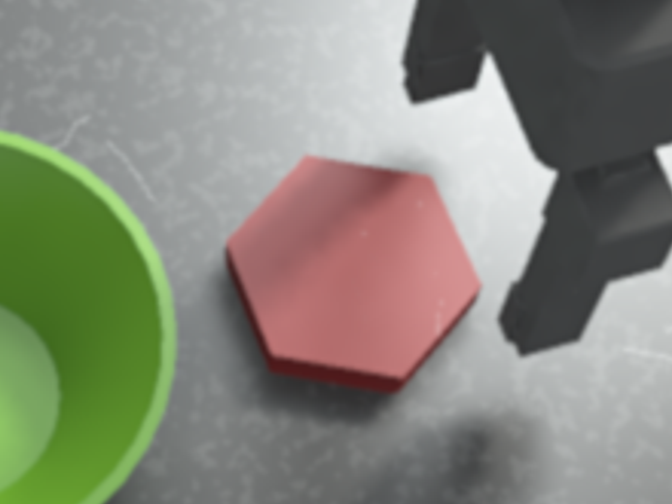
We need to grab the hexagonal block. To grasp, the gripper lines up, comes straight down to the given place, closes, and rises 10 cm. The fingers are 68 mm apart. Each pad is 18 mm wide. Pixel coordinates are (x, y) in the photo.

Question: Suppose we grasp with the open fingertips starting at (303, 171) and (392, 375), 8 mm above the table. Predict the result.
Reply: A finger hits the hexagonal block on the way in.
